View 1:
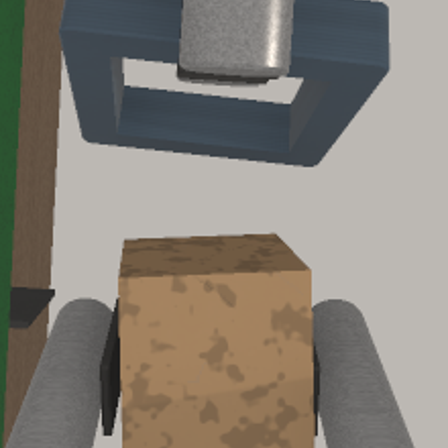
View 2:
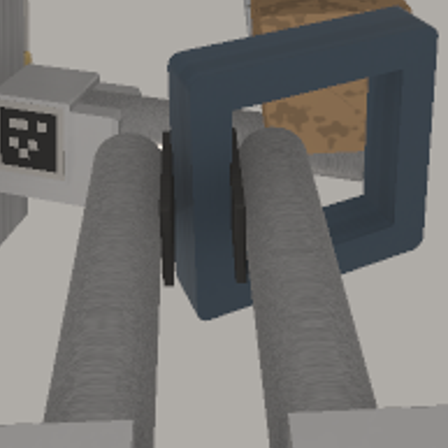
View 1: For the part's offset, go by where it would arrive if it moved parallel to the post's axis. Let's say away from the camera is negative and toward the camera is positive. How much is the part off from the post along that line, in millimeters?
+10 mm
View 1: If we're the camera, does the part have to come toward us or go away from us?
away from us
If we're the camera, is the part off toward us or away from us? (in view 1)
toward us
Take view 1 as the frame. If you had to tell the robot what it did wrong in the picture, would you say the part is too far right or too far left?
I'd say it's too far right.
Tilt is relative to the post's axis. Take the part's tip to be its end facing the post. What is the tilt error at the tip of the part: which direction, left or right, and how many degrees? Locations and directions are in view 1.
Left, 6°
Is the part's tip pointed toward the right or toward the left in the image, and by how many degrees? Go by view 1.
Toward the left, 6°
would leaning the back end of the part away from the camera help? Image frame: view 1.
no
